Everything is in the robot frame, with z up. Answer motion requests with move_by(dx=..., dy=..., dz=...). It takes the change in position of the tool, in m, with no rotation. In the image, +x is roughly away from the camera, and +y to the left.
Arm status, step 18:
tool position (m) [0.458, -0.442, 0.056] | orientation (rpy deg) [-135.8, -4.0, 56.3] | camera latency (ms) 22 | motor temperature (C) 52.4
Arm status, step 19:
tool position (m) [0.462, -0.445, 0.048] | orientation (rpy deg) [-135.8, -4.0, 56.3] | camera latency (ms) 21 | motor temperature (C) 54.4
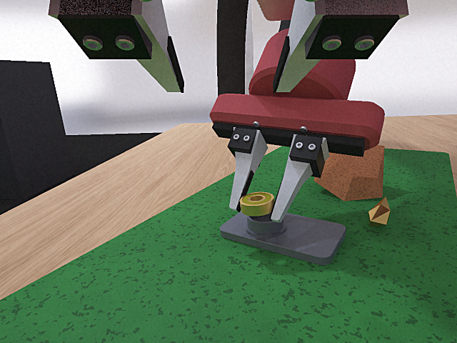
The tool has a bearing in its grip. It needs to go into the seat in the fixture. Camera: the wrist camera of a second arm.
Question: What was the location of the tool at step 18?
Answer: [0.458, -0.442, 0.056]
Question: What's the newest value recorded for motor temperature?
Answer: 54.4 C
